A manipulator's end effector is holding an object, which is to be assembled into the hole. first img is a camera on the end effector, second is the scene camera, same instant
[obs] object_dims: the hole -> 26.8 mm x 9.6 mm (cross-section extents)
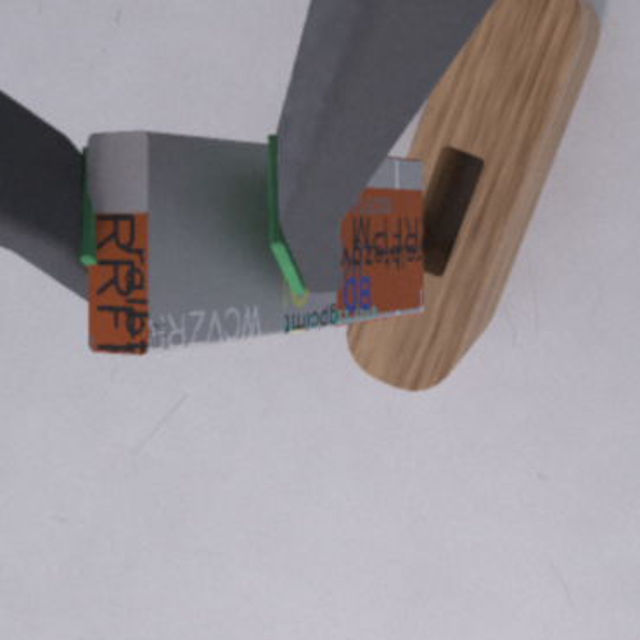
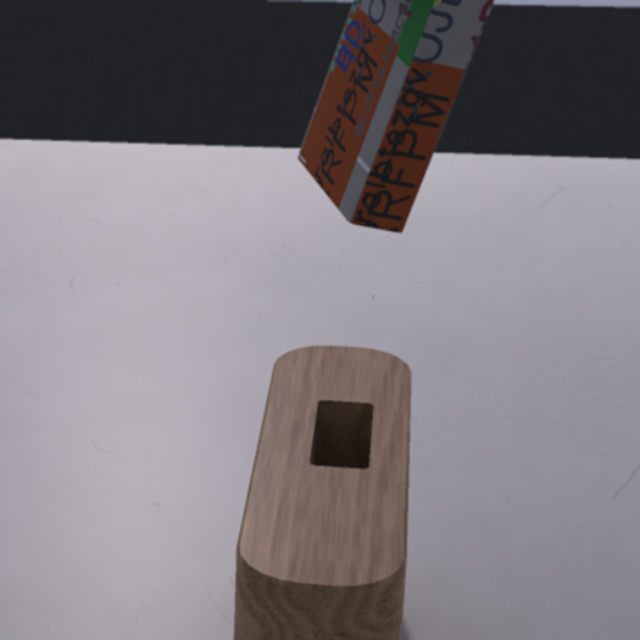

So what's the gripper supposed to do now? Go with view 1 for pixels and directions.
Swing the object's back end 15° right and 7° down in the image, pivoting on its tip. Roll it 23° clockwise, as seen from its back end. Move the object 1.4 mm left and 0.5 mm down in the image. Then guide it straight in.
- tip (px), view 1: (399,236)
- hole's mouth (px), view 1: (442,211)
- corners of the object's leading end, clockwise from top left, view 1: (374,160), (422,158), (423,314), (375,313)
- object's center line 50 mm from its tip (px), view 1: (213,240)
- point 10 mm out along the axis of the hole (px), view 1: (432,217)
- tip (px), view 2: (348,193)
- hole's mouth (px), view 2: (342,433)
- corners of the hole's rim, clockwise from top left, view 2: (318,399), (373,403), (369,469), (308,465)
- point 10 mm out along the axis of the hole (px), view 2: (345,378)
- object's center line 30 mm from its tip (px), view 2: (414,17)
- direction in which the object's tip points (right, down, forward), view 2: [-0.26, 0.86, 0.43]
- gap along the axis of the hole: 42.6 mm
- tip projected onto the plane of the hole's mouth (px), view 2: (335,435)
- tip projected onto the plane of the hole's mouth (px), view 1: (449,209)
